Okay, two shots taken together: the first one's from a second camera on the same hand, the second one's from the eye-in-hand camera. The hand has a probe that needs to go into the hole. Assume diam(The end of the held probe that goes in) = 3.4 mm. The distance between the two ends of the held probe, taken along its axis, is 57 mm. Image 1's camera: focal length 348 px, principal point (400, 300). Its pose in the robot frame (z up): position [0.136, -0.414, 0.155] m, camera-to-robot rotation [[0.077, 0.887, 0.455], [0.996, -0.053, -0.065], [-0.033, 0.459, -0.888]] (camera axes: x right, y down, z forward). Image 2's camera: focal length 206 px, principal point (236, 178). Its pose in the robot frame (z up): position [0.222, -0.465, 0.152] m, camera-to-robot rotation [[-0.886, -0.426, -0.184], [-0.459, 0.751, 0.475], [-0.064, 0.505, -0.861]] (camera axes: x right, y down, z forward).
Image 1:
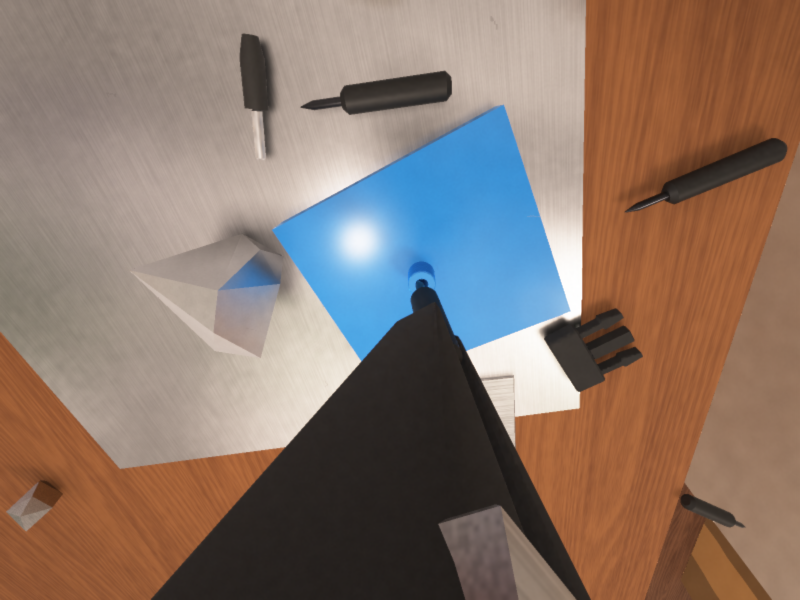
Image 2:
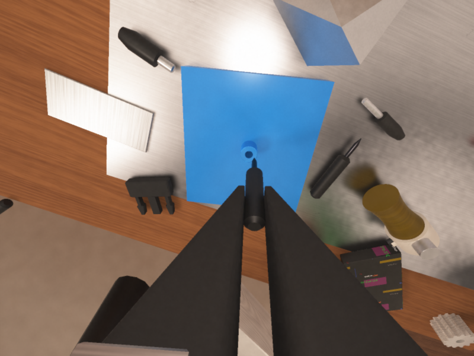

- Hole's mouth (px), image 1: (421, 284)
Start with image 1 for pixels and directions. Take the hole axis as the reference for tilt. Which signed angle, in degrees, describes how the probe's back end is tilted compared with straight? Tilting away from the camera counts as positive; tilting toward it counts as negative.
-3.0°
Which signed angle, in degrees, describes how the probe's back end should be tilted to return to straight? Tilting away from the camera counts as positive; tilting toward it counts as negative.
+3.0°
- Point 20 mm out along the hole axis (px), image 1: (423, 307)
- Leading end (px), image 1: (418, 281)
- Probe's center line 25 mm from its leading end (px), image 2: (254, 181)
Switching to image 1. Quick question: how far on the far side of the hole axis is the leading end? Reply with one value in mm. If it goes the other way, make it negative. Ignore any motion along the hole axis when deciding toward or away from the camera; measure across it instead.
-3
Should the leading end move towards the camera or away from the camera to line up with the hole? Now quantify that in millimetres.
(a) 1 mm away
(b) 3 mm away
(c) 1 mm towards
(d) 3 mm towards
b
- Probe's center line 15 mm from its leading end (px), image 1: (423, 296)
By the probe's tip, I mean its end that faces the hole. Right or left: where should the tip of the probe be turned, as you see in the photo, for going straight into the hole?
right
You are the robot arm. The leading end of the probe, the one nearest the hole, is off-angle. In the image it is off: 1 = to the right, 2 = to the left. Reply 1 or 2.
2
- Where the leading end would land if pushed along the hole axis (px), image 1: (418, 277)
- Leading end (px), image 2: (254, 157)
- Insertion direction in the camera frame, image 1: [0.03, -0.46, 0.89]
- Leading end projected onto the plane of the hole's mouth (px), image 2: (254, 155)
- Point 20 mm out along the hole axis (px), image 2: (248, 168)
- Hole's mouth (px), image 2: (248, 154)
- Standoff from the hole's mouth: 4 mm
